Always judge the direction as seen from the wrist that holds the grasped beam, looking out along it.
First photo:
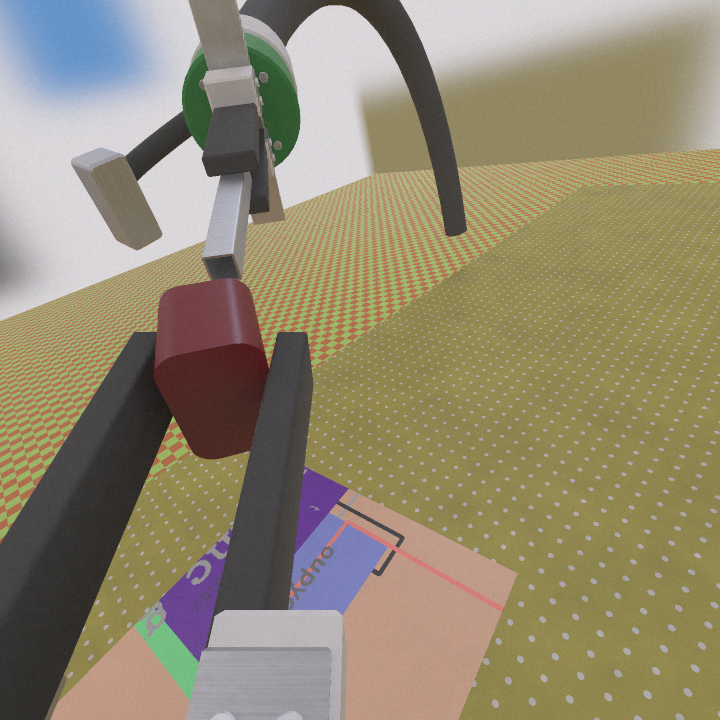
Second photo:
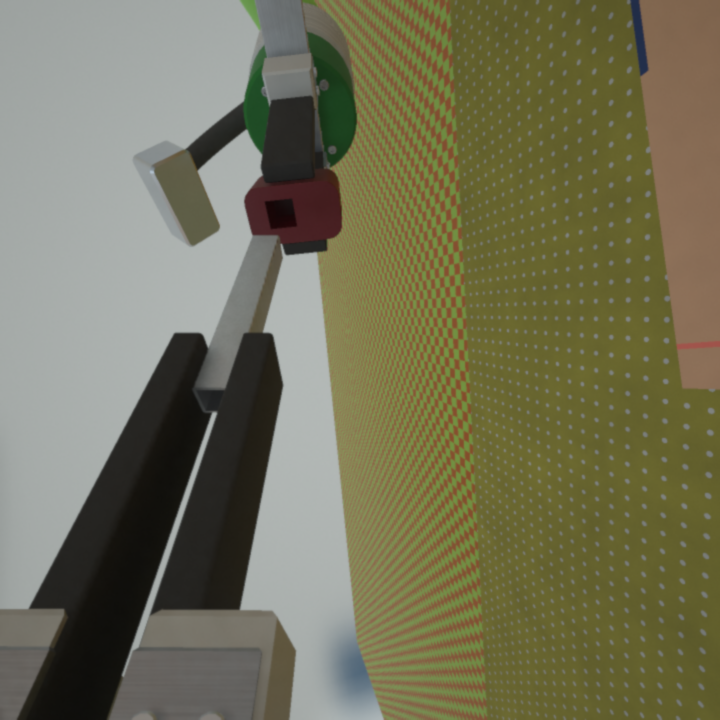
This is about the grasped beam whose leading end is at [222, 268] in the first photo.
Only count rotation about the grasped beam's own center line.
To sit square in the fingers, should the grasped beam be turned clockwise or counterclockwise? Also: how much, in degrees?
0.0°
